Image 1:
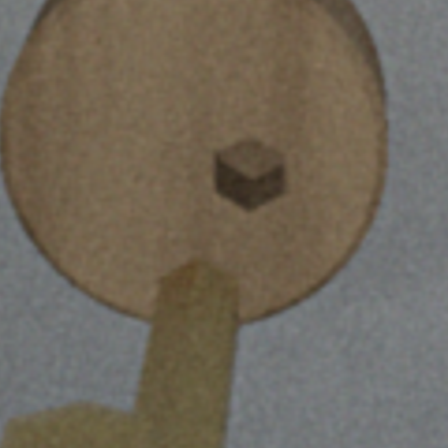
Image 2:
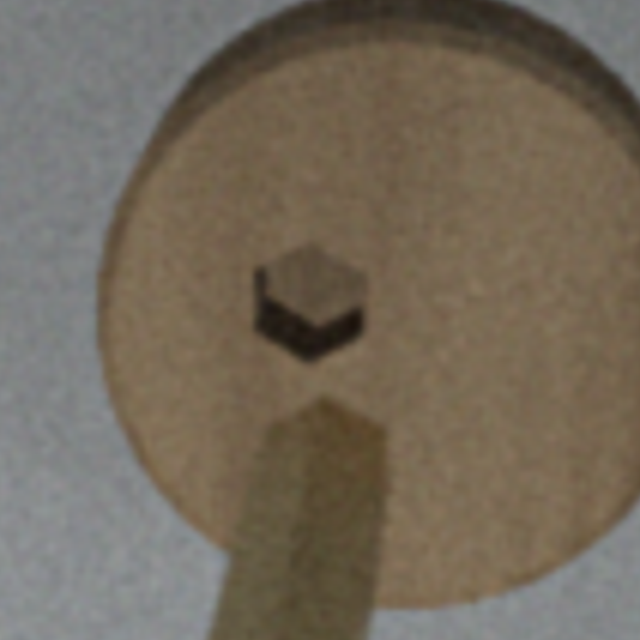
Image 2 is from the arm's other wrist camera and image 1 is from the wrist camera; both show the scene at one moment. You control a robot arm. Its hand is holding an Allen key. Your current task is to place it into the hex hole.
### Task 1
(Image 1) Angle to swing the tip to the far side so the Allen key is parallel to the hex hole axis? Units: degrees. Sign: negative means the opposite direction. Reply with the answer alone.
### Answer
0
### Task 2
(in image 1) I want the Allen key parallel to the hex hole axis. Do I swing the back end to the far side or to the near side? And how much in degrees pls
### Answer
0°
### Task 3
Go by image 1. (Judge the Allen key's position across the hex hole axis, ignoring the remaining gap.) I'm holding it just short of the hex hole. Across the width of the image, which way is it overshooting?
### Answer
To the left.
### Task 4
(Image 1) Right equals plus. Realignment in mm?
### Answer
3.2 mm
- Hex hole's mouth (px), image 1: (249, 173)
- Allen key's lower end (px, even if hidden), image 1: (200, 296)
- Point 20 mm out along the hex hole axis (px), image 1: (241, 246)
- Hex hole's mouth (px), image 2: (310, 303)
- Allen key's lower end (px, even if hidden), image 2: (326, 459)
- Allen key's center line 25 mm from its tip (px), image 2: (296, 612)
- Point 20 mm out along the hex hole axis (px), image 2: (288, 388)
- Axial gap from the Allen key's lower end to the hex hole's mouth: 32.8 mm
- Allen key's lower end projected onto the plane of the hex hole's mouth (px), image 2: (356, 309)
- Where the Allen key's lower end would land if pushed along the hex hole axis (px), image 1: (220, 170)
